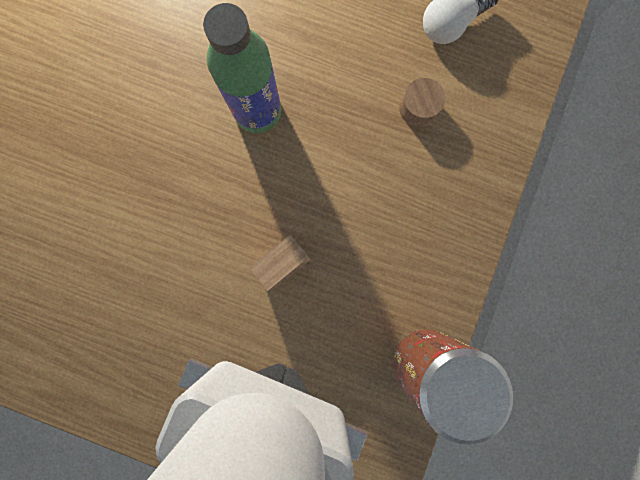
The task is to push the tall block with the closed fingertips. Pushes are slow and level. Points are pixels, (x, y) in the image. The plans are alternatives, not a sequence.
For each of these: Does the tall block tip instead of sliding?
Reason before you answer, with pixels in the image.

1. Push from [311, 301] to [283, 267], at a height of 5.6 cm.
Center of mass: [282, 263]
The push is 5.6 cm up, and the edge of the base is 1.2 cm past the center of mass.
Tipping takes table friction over about 0.2, and most tables have more.
Answer: Yes.

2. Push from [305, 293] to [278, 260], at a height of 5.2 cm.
Center of mass: [282, 263]
The push is 5.2 cm up, and the edge of the base is 1.2 cm past the center of mass.
Tipping takes table friction over about 0.2, and most tables have more.
Answer: Yes.
